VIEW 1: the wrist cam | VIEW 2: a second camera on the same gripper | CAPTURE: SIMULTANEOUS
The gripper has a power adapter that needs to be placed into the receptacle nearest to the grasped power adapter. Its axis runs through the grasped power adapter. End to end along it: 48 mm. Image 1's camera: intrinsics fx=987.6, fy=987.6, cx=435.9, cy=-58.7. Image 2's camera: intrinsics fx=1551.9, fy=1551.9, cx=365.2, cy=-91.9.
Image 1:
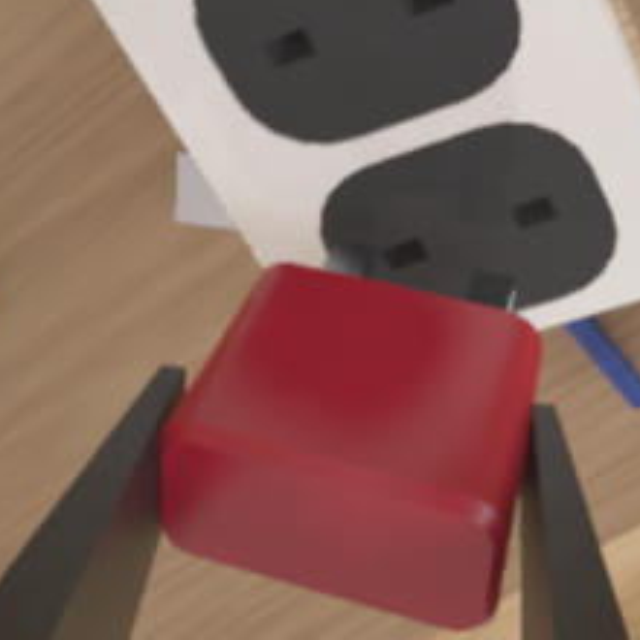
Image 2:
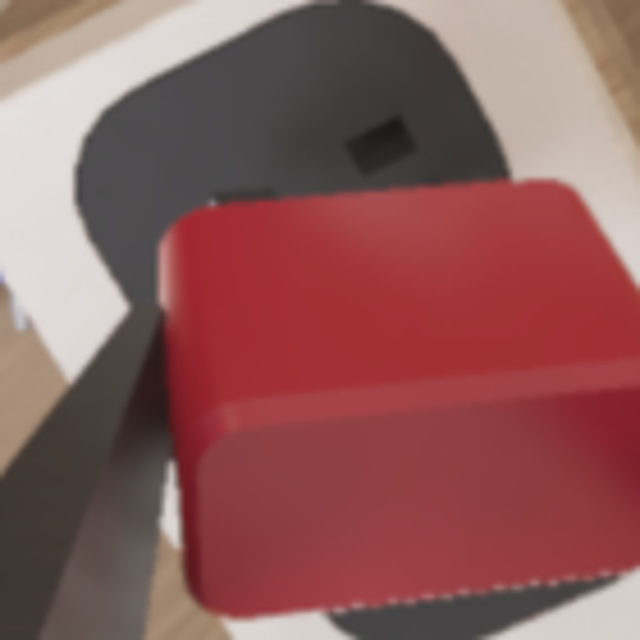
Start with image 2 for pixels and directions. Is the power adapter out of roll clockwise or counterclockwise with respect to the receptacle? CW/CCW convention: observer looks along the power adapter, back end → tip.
clockwise
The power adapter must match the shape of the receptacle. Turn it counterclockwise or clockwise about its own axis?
counterclockwise
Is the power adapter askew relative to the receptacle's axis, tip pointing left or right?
left
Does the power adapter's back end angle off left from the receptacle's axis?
no
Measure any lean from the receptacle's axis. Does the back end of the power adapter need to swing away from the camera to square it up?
No
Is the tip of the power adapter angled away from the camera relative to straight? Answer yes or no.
no
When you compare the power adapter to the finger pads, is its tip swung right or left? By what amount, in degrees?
10 degrees left
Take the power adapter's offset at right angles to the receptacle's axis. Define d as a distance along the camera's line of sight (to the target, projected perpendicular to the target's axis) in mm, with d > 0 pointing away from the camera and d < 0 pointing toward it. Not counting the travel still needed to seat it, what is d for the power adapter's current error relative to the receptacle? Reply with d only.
-3
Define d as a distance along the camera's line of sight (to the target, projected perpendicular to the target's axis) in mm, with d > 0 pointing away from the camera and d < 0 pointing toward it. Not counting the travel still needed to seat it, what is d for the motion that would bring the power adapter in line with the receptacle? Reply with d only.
3
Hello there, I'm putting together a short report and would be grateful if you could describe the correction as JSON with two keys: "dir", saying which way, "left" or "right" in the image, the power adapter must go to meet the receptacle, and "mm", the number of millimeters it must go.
{"dir": "left", "mm": 6}
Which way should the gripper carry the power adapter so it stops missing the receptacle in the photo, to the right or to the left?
It should carry it to the left.
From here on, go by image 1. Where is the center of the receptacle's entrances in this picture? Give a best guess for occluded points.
(468, 234)
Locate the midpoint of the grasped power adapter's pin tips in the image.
(424, 265)
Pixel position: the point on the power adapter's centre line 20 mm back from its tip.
(389, 356)
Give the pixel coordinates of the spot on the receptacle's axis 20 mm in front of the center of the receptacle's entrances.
(468, 330)
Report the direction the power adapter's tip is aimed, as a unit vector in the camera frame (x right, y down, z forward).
[0.23, -0.31, 0.92]
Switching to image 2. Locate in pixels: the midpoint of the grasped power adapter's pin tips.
(349, 196)
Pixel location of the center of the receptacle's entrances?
(291, 190)
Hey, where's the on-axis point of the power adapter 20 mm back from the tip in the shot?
(384, 299)
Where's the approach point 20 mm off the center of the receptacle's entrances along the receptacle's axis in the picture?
(273, 276)
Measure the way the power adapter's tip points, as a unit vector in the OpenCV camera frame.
[-0.17, -0.30, 0.94]
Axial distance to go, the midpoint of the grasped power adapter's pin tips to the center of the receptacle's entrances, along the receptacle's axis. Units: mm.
6 mm
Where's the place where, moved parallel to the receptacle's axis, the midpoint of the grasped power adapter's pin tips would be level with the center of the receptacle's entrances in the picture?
(351, 174)
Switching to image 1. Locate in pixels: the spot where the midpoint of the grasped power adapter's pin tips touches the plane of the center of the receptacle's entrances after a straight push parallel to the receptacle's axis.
(426, 240)
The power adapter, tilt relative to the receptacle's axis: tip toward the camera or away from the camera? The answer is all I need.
away
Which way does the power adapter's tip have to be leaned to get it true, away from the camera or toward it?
Toward
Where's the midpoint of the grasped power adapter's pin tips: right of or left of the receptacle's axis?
left
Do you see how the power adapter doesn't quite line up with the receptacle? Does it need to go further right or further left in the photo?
It needs to go further right.
